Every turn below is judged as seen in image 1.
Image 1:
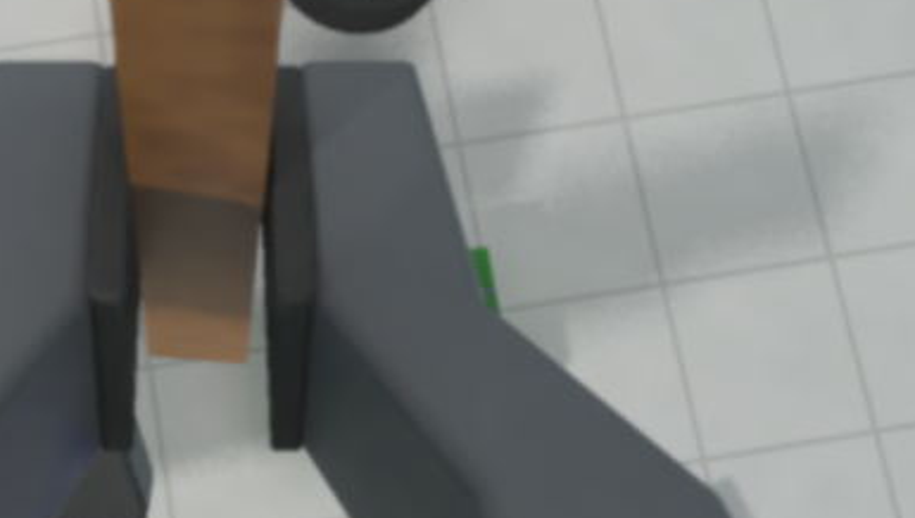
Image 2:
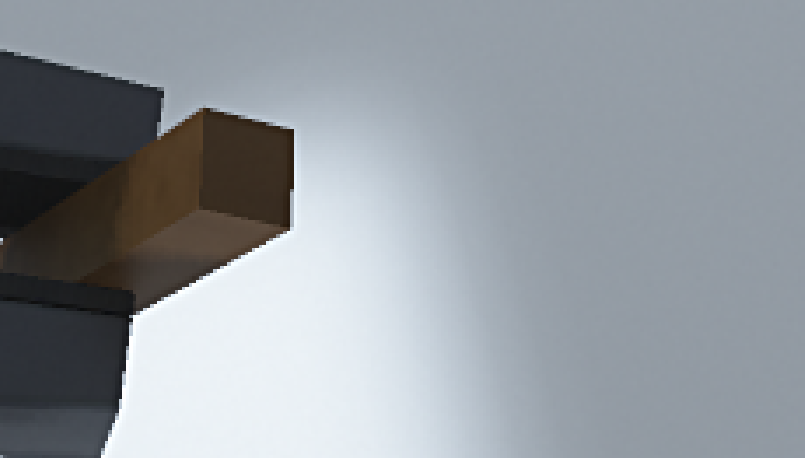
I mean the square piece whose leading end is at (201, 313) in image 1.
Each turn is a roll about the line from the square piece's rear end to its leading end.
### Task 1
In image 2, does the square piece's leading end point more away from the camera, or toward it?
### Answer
toward

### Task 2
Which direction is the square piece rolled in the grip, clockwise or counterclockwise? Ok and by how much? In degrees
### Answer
clockwise, 4.7°
